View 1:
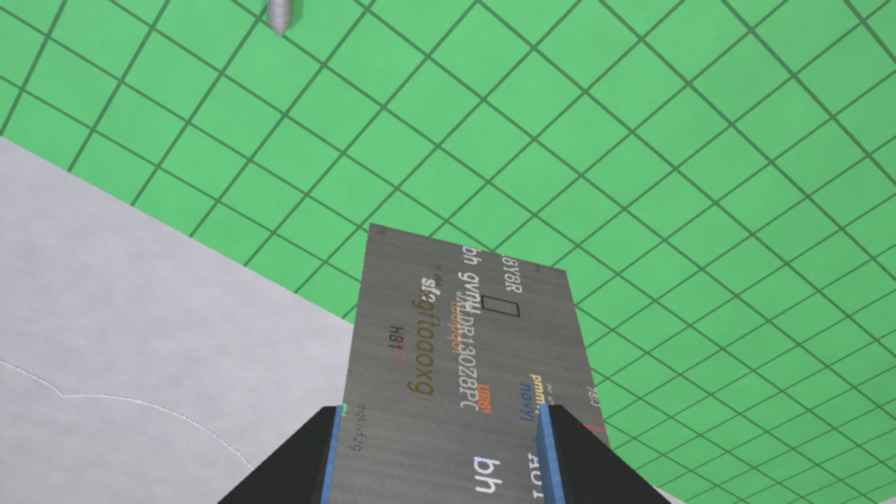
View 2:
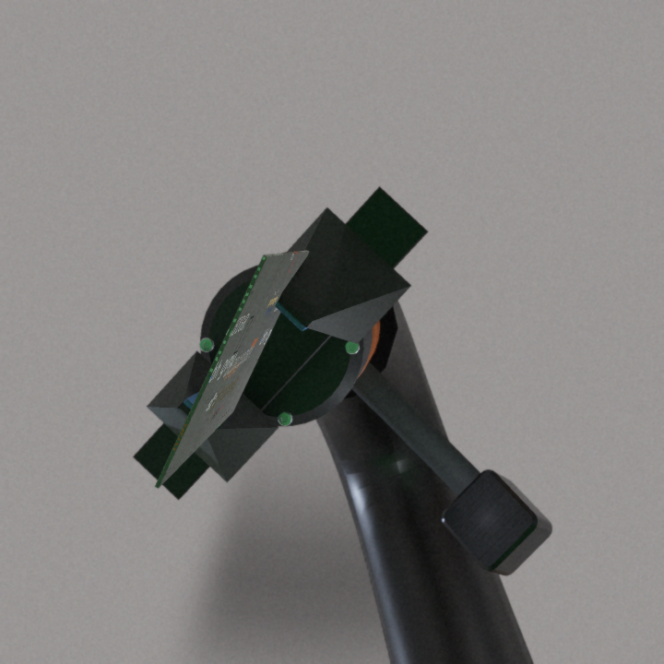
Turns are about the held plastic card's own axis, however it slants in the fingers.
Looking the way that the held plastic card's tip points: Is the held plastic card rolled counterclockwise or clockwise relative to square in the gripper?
Clockwise

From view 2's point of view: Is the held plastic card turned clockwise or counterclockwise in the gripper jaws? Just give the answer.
Counterclockwise

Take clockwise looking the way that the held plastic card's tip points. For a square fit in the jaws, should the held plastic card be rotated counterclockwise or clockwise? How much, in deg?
Counterclockwise, 17°

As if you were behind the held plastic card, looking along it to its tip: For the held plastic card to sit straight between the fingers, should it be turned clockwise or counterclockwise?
Counterclockwise
